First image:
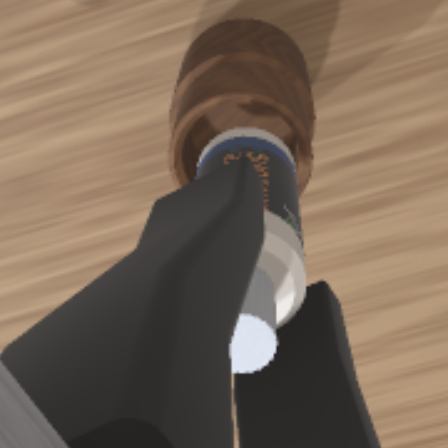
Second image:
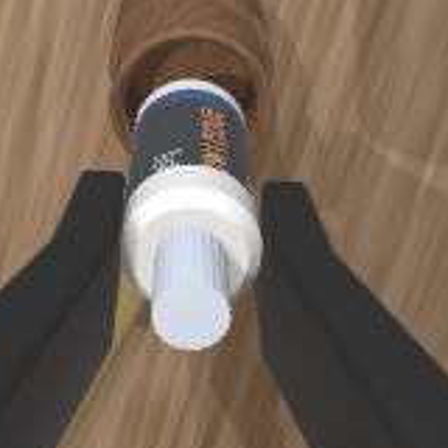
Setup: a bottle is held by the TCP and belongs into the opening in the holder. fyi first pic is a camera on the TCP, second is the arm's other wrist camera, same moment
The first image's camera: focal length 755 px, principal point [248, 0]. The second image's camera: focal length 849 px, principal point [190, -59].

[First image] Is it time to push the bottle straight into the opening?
Yes. It's lined up and straight, so guide it straight in.
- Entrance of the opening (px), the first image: [240, 160]
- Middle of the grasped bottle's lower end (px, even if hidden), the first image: [246, 167]
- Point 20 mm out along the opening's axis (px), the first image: [238, 209]
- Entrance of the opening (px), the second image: [191, 107]
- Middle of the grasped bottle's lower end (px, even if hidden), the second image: [190, 125]
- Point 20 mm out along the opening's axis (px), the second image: [191, 158]
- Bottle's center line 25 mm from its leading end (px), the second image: [190, 197]
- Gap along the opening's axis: 4.6 mm
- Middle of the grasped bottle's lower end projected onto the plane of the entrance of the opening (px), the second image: [190, 114]
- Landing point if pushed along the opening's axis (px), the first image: [246, 157]

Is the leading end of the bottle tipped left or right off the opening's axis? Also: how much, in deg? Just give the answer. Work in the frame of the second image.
0 deg
